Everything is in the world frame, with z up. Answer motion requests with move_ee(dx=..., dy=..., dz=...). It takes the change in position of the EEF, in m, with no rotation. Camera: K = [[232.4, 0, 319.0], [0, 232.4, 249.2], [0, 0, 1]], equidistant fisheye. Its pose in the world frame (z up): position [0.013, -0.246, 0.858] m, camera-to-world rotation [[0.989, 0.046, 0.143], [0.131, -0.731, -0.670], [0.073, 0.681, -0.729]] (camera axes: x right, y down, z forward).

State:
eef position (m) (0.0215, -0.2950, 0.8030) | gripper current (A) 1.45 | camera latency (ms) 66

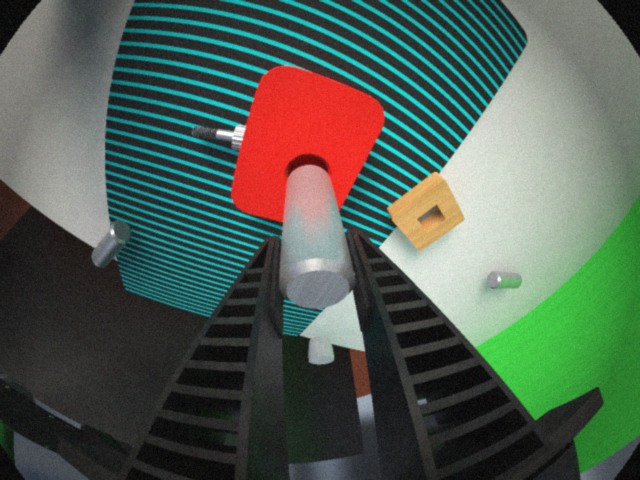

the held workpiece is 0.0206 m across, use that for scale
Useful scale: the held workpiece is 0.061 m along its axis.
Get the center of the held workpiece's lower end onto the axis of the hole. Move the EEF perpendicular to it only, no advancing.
move_ee(dx=-0.0001, dy=0.0000, dz=0.0000)
